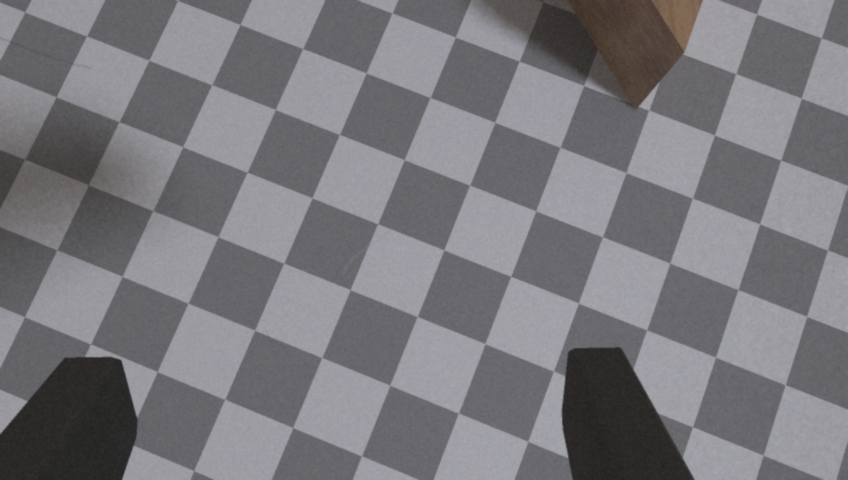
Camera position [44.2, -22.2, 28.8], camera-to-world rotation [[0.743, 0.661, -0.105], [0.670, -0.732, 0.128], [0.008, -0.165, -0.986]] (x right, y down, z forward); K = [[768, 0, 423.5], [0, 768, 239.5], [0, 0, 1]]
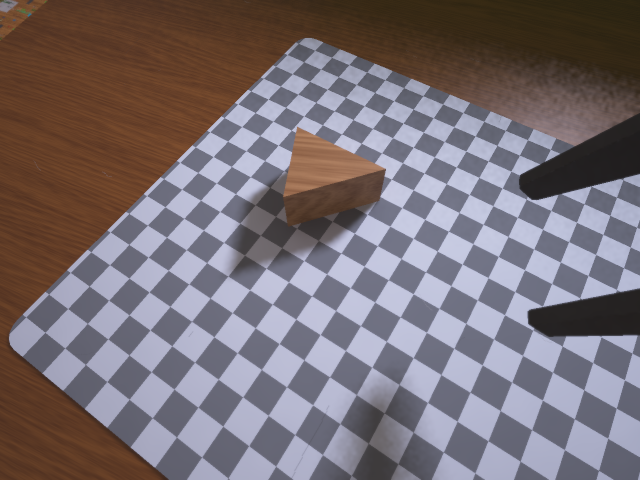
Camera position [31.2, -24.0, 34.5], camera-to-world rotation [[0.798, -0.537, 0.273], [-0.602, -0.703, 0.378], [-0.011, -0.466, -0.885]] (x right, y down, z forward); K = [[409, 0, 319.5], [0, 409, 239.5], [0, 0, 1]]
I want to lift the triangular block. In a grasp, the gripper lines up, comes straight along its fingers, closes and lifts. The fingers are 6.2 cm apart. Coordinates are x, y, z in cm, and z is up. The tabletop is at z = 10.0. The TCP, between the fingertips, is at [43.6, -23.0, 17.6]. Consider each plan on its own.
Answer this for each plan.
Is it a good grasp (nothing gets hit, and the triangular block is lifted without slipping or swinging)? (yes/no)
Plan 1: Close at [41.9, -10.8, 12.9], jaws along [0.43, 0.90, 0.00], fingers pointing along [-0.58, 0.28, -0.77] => yes
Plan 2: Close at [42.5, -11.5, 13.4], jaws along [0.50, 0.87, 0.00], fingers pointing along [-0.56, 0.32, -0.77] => no
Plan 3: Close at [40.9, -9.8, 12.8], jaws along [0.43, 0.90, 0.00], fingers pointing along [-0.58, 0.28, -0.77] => yes
